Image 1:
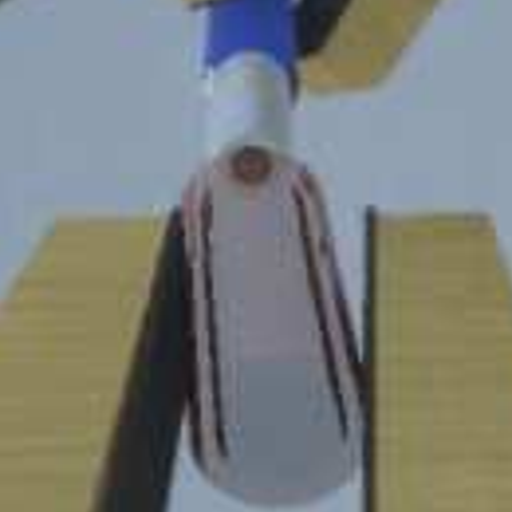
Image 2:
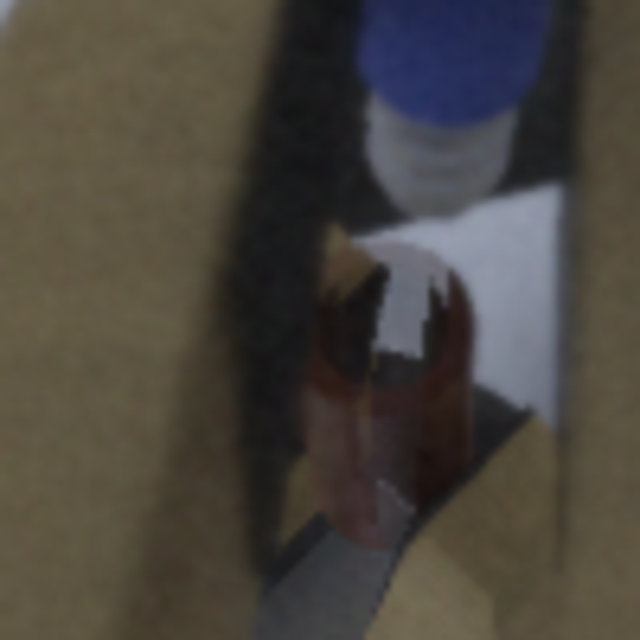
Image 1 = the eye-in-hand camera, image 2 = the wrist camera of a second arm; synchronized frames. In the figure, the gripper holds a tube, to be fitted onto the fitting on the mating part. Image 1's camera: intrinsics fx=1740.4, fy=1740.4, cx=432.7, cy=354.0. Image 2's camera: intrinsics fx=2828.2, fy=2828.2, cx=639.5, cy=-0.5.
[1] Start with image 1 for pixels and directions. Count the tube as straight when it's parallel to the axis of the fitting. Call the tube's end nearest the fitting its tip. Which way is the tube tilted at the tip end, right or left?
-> Left
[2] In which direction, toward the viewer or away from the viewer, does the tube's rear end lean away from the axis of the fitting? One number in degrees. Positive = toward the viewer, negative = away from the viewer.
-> 0
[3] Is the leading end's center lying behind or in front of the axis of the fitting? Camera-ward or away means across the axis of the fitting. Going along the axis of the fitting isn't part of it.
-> In front
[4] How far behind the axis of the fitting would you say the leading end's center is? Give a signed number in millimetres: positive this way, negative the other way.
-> -3.5
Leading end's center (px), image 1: (252, 213)
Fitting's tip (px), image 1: (251, 165)
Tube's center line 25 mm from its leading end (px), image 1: (279, 413)
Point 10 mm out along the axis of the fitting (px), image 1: (250, 224)
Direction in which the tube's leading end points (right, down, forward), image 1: [-0.15, -0.49, 0.86]
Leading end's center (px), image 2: (382, 324)
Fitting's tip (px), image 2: (436, 170)
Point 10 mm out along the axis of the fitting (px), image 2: (429, 238)
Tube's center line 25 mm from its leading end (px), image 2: (391, 463)
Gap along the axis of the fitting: 15.7 mm
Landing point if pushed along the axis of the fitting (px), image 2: (388, 226)
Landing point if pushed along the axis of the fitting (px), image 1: (252, 121)
